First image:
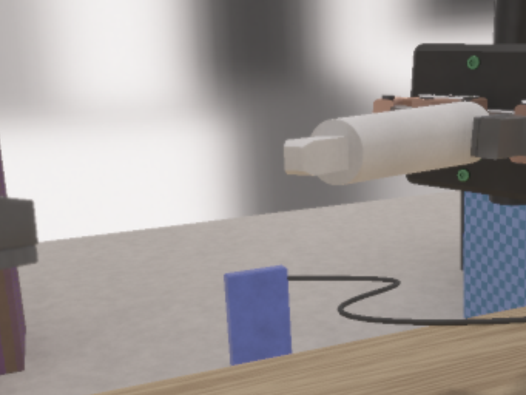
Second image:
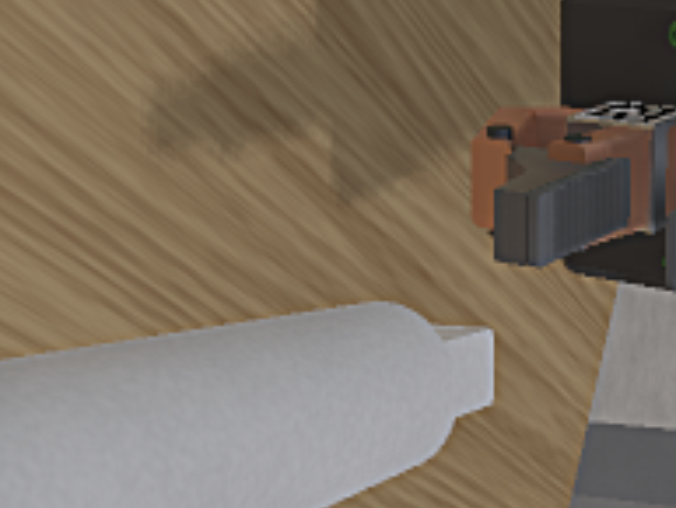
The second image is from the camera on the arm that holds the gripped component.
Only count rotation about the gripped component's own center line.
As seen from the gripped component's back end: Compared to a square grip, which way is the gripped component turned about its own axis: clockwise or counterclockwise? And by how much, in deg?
clockwise, 5°

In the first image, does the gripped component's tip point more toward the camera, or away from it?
toward

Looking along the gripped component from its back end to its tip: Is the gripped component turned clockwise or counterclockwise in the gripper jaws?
clockwise

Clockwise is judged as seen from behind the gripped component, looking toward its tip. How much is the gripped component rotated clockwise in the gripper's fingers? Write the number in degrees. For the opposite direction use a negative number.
5
